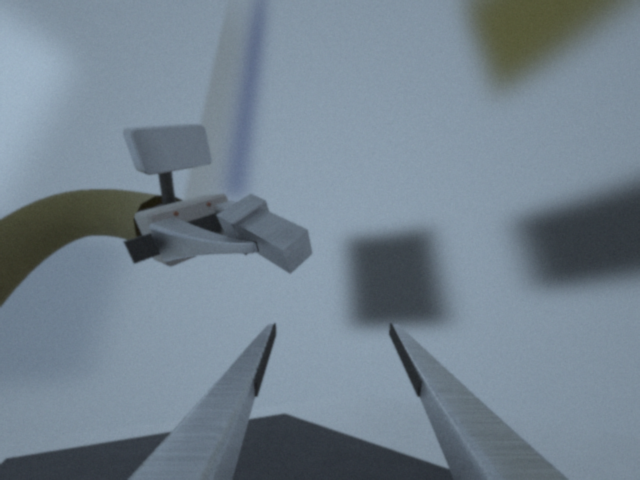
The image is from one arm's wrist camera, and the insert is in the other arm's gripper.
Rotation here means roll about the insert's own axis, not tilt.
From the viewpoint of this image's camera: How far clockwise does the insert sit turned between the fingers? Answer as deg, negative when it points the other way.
-15
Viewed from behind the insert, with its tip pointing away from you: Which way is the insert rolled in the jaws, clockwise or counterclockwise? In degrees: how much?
clockwise, 15 degrees
